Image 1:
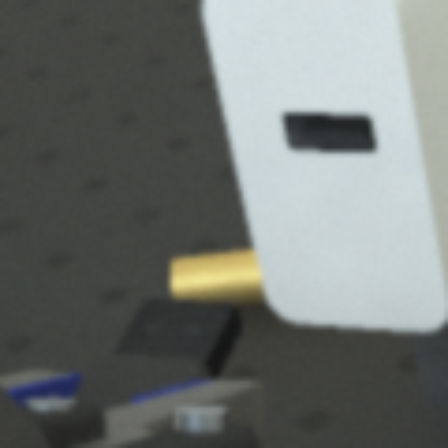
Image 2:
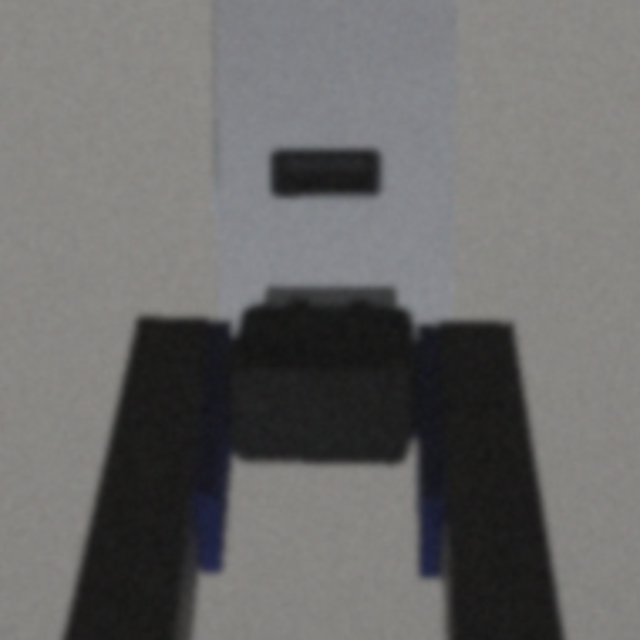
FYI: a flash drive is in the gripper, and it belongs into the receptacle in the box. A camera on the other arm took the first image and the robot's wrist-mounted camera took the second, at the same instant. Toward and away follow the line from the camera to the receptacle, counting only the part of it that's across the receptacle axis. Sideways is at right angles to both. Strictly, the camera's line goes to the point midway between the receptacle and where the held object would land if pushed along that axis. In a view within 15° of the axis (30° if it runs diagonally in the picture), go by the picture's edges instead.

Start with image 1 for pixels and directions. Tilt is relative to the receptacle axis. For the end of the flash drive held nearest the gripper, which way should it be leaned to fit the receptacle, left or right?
left
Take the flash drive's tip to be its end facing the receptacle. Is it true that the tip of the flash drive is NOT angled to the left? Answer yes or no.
no
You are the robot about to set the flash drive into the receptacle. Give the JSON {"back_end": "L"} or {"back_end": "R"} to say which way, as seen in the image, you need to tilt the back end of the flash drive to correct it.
{"back_end": "L"}
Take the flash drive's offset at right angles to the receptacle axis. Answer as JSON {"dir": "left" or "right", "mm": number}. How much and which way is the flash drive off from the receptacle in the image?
{"dir": "right", "mm": 0.9}
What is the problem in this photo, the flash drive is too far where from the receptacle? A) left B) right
B
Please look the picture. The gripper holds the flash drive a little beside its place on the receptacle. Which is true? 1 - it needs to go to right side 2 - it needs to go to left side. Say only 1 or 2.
2
